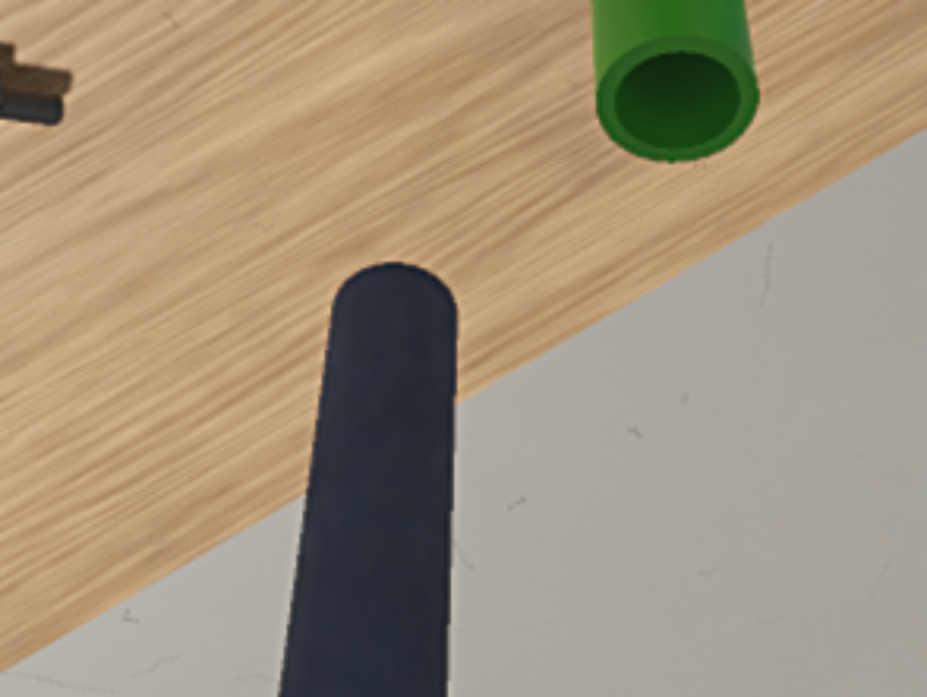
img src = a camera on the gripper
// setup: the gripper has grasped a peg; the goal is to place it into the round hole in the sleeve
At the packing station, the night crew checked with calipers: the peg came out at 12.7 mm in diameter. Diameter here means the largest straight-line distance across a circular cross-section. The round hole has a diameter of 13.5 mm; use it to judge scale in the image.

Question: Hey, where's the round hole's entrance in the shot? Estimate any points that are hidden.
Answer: (677, 101)

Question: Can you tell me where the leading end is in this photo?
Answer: (395, 304)

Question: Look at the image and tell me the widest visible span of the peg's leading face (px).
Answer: 91

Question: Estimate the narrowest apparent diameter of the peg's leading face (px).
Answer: 74

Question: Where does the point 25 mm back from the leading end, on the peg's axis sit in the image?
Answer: (382, 467)

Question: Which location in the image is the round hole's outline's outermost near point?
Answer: (680, 51)

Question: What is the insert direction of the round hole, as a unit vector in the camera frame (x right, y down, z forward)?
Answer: [-0.02, -0.66, 0.75]

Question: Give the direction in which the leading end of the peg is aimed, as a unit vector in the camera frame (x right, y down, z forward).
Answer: [-0.04, -0.51, 0.86]

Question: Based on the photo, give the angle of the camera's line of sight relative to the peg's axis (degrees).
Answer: 35

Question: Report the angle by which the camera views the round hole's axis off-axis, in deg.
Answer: 40

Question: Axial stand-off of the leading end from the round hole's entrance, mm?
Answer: 20.2 mm

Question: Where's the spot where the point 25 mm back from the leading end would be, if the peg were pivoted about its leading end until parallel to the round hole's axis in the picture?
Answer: (380, 504)

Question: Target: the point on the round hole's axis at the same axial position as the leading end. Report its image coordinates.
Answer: (691, 232)

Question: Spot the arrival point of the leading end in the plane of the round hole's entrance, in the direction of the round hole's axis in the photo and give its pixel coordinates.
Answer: (406, 172)

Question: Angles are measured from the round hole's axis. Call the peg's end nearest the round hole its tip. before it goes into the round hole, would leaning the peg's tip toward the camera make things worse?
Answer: no

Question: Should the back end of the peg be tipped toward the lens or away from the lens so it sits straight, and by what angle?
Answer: Away from the lens, 11°

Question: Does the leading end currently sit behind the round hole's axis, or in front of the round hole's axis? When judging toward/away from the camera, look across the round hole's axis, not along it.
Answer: behind

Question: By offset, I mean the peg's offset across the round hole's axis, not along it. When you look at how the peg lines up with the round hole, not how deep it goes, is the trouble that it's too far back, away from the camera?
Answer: Yes

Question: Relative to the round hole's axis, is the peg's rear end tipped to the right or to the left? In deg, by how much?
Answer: 1° right

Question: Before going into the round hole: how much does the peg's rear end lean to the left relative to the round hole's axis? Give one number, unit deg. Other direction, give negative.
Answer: -1

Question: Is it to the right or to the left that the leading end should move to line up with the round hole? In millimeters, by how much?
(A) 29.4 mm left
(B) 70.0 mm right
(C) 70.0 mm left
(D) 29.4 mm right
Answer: D

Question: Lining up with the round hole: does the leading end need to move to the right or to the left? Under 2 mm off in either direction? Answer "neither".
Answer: right
